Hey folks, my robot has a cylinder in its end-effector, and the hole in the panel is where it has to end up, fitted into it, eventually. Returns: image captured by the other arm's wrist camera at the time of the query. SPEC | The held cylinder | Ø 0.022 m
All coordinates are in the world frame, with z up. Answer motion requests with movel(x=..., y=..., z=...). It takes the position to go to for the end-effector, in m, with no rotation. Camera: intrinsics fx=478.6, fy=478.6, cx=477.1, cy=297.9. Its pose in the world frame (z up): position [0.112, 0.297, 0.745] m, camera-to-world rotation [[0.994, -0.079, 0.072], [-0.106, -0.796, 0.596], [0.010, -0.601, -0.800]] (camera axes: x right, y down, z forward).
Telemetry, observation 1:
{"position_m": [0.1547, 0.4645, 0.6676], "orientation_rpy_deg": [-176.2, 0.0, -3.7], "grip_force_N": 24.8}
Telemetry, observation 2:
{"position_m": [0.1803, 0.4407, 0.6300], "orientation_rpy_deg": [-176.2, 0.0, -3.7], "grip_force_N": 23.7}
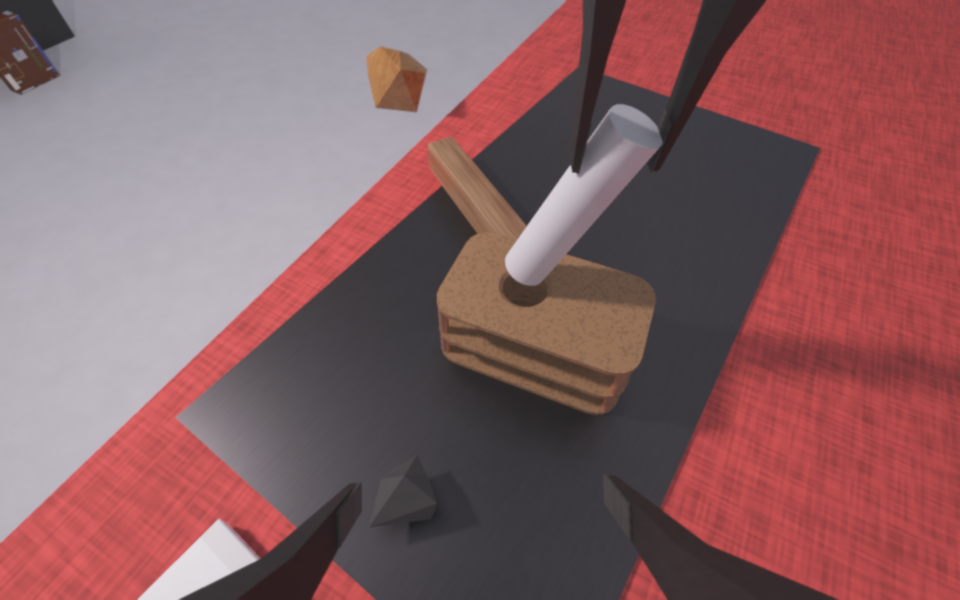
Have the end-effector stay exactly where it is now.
movel(x=0.1803, y=0.4407, z=0.6300)

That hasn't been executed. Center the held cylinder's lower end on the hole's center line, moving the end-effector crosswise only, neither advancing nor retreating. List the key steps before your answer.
Now at [0.1803, 0.4407, 0.6300]
Move by [-0.0002, -0.0060, 0.0000]
x: 0.1803 - 0.0002 = 0.1801
y: 0.4407 - 0.0060 = 0.4347
z: 0.6300 + 0.0000 = 0.6300
=> movel(x=0.1801, y=0.4347, z=0.6300)
